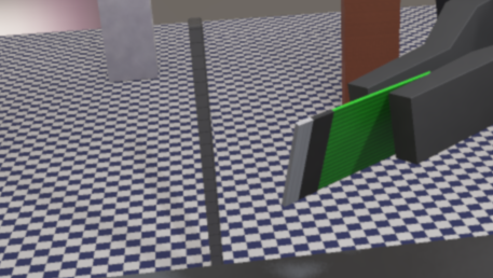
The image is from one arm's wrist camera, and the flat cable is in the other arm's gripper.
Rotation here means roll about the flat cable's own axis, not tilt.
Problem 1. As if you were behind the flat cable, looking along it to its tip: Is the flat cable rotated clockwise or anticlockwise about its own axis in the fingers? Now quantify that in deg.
Anticlockwise, 22°
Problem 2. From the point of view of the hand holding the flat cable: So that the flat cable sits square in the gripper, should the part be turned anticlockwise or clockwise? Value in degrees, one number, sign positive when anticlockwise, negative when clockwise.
-22
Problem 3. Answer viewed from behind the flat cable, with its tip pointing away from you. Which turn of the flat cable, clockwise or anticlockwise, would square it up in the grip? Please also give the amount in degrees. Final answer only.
Clockwise, 22°
